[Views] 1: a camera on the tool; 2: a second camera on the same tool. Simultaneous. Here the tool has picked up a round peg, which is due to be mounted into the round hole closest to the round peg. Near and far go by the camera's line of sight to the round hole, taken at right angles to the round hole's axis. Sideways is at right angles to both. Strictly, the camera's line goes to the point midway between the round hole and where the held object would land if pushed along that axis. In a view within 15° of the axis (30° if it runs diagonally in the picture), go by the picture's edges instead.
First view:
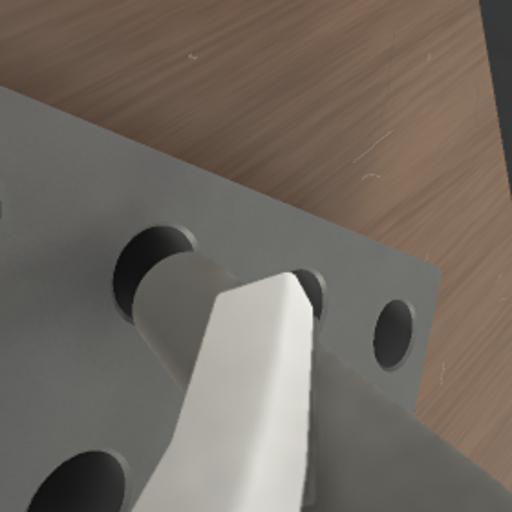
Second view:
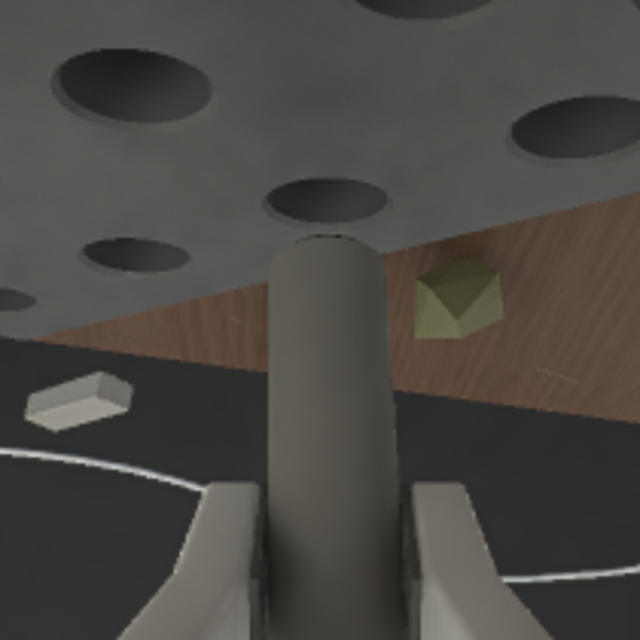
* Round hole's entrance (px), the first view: [159, 273]
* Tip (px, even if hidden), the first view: [178, 296]
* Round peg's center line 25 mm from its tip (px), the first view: [226, 345]
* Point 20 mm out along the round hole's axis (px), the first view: [211, 290]
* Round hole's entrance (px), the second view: [328, 206]
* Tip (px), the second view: [326, 262]
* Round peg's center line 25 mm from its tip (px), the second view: [330, 387]
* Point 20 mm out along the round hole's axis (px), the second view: [327, 310]
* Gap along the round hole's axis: 12.3 mm
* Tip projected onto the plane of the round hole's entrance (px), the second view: [326, 197]
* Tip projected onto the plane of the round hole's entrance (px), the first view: [147, 285]
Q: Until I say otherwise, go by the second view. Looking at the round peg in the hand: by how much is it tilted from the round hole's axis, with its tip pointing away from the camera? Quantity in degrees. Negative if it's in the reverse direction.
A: 15
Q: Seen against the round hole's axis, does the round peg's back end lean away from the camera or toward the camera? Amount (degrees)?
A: 15° toward
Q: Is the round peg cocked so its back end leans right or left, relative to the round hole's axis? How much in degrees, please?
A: 1° right
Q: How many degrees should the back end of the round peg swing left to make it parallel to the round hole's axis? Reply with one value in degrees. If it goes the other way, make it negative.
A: 1
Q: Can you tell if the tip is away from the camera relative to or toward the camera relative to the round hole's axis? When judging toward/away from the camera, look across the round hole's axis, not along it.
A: Toward
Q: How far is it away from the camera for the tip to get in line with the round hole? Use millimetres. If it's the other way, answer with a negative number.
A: 3.6
